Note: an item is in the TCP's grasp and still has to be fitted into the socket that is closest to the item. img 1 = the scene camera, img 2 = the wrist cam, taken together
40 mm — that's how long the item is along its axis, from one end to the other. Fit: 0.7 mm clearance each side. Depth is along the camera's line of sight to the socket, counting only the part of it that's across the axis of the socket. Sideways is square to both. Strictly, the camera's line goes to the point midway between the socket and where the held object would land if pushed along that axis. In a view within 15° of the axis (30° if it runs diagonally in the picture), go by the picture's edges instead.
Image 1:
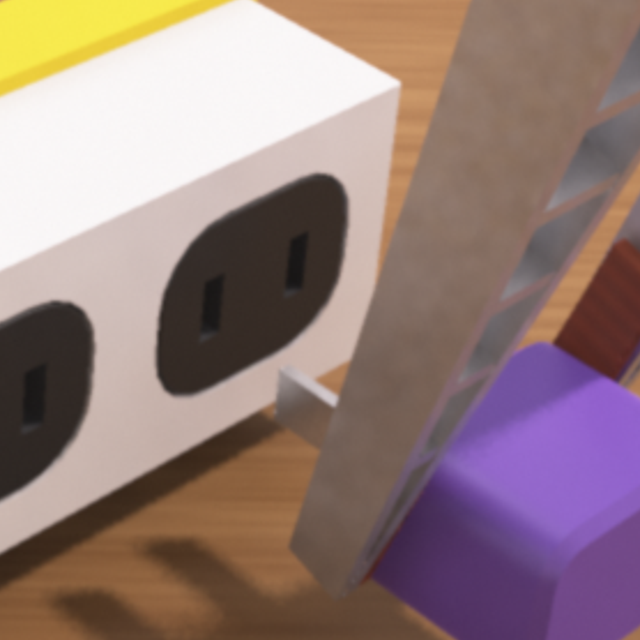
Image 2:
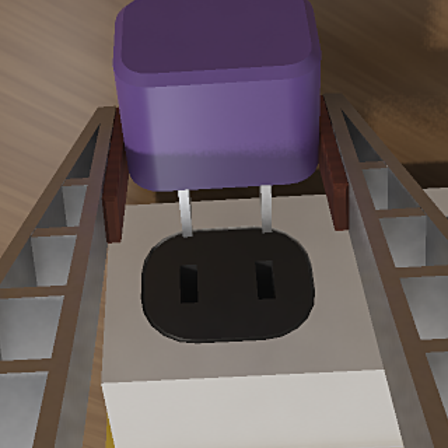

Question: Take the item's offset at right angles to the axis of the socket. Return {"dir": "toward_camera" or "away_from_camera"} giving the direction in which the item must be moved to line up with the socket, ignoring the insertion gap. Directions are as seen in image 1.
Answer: {"dir": "toward_camera"}

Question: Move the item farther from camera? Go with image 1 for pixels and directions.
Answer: No

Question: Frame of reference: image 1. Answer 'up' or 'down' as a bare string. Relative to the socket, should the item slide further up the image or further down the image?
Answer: up

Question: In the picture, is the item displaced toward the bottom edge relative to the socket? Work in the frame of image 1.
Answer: Yes
